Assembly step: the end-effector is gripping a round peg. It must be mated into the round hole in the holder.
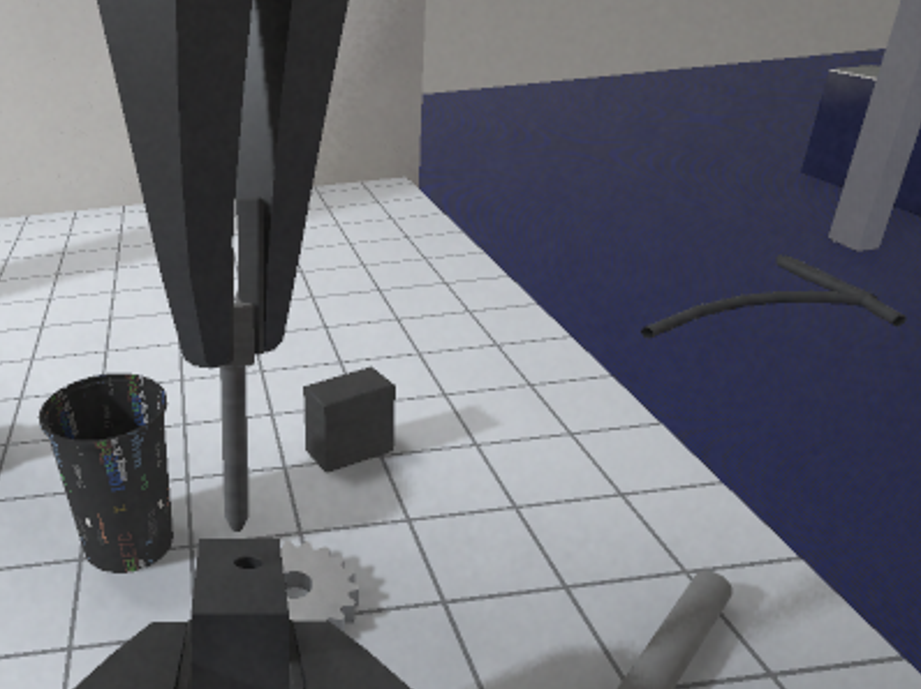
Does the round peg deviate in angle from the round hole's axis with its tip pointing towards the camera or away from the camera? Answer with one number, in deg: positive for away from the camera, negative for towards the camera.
-0.6
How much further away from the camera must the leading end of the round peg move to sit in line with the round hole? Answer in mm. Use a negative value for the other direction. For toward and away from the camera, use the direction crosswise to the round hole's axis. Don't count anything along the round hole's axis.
-2
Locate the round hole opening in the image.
[248, 562]
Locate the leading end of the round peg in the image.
[237, 530]
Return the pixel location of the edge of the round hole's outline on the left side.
[235, 562]
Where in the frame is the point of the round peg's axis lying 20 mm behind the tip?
[234, 443]
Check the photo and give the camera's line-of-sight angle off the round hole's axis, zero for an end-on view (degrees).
64.5°
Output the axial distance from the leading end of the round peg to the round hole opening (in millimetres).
7 mm
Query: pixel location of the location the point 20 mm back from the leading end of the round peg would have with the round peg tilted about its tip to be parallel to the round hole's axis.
[236, 444]
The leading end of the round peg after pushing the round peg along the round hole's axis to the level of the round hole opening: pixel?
[237, 558]
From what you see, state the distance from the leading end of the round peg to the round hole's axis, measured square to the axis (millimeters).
3 mm
